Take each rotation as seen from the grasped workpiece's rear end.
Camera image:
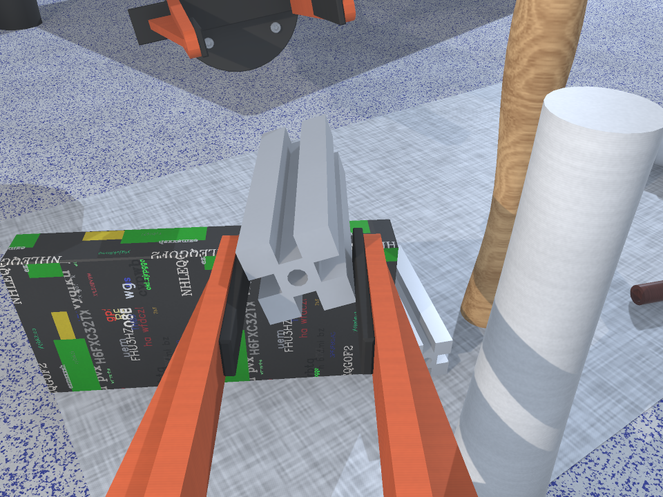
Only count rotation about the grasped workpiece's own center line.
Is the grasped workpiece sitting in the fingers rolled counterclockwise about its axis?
Yes
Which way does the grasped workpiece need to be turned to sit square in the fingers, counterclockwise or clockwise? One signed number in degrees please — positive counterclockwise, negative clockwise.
-18
